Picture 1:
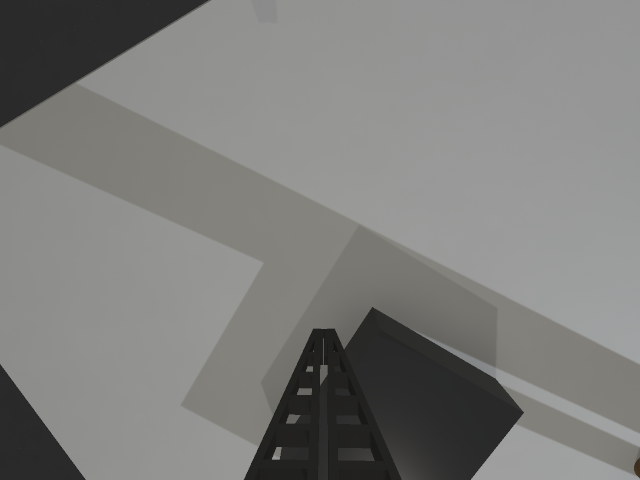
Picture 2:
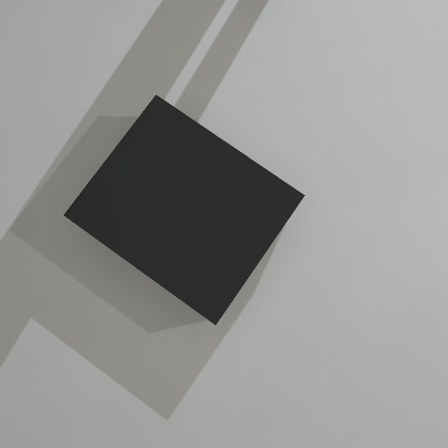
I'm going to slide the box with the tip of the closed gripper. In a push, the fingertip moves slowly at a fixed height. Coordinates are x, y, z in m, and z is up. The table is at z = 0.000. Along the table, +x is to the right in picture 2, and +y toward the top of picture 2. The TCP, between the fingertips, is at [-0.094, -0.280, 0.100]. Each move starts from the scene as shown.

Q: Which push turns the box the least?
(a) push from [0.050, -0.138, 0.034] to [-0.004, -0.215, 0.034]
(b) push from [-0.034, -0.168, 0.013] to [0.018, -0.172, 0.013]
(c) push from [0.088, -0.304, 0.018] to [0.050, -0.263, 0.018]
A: (c)
